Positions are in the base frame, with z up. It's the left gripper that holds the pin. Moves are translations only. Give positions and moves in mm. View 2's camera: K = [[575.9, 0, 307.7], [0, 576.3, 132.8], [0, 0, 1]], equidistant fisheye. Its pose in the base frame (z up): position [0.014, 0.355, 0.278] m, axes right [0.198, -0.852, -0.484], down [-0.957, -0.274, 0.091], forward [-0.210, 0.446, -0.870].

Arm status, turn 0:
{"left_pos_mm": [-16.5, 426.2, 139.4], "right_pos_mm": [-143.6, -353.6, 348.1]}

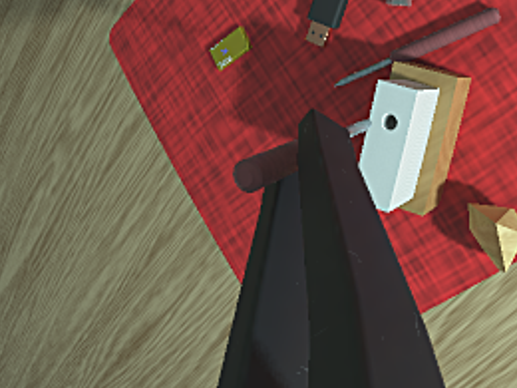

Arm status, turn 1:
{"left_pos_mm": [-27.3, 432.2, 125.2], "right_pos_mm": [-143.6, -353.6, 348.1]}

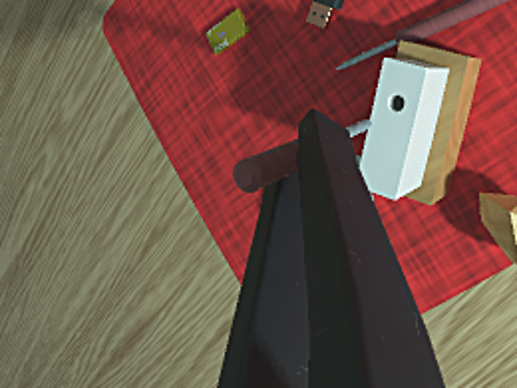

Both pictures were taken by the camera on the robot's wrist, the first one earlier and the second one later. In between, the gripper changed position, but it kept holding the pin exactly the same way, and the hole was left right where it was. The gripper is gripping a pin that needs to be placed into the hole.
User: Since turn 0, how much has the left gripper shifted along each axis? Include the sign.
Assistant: [-10.8, 6.0, -14.2]
